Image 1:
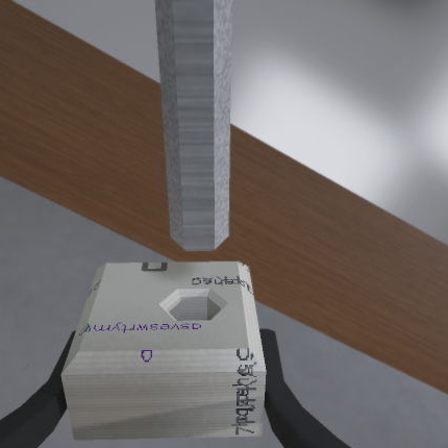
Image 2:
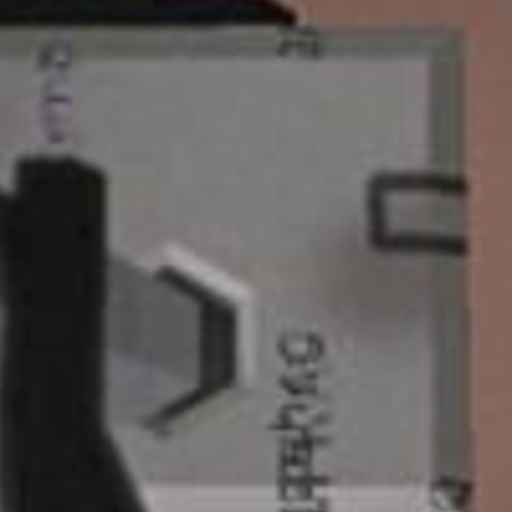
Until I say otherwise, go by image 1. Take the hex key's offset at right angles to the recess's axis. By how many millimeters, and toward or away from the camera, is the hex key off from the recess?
1.5 mm toward the camera.
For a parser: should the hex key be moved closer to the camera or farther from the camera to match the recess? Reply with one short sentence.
It should be moved farther from the camera.
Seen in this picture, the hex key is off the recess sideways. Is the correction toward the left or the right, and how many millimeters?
Toward the left, 1.3 mm
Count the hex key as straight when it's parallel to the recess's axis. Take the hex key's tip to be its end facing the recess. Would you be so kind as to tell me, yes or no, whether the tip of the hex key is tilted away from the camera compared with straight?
Yes
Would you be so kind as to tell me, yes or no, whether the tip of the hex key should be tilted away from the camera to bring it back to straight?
No
